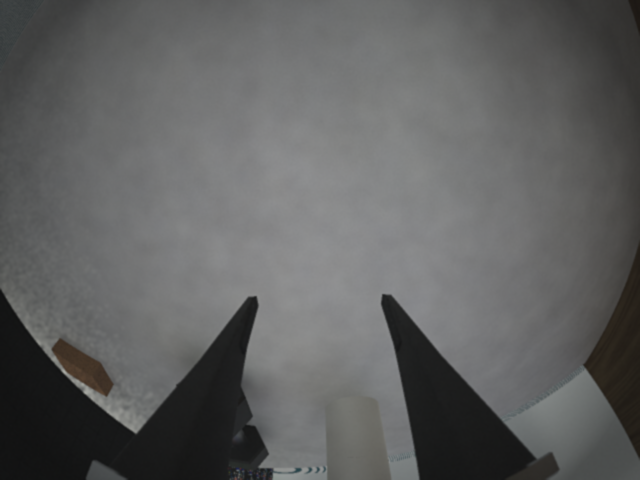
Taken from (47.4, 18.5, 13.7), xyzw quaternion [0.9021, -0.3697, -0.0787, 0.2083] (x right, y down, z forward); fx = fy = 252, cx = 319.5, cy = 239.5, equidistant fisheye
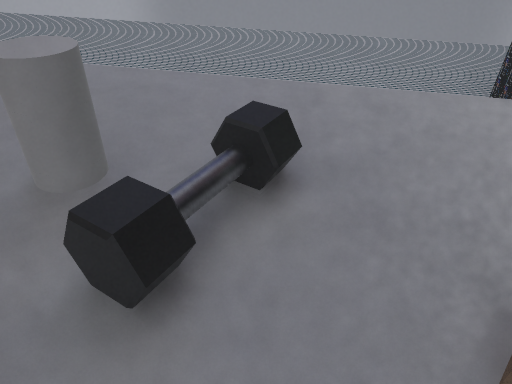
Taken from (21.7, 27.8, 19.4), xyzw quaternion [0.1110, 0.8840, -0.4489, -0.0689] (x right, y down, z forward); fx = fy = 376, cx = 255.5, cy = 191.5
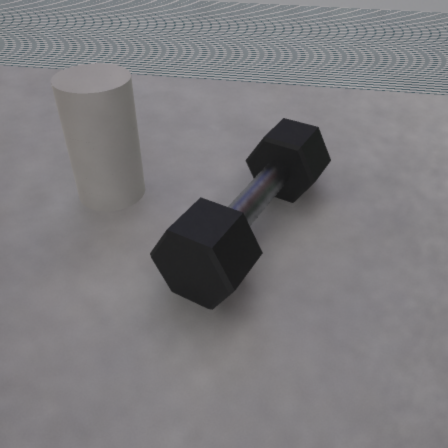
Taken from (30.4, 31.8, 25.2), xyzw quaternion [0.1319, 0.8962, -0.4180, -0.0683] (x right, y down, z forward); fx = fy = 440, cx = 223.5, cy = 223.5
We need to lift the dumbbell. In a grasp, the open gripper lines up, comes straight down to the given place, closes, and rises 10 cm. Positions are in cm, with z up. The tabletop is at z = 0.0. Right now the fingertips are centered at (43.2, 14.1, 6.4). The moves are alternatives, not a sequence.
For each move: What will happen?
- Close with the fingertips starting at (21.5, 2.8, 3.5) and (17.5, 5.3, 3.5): It slips out of the fingers as they lift.
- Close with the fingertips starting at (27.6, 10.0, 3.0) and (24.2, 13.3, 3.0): A finger hits the dumbbell on the way in.
